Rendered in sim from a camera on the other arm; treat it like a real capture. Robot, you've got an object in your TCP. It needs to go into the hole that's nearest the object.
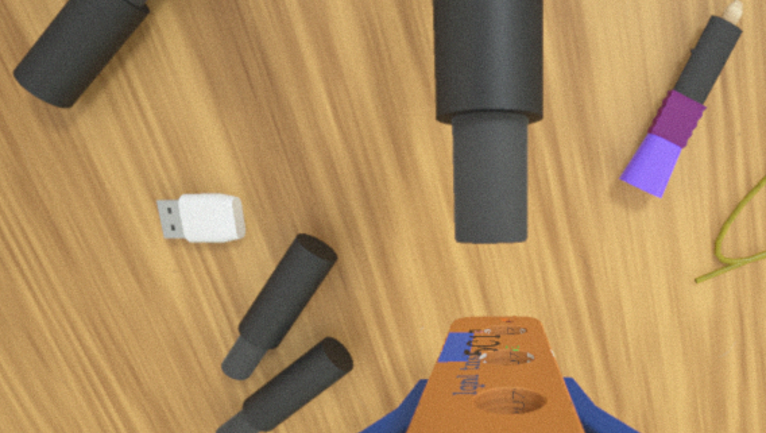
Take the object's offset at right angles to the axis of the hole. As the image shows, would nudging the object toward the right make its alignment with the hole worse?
No
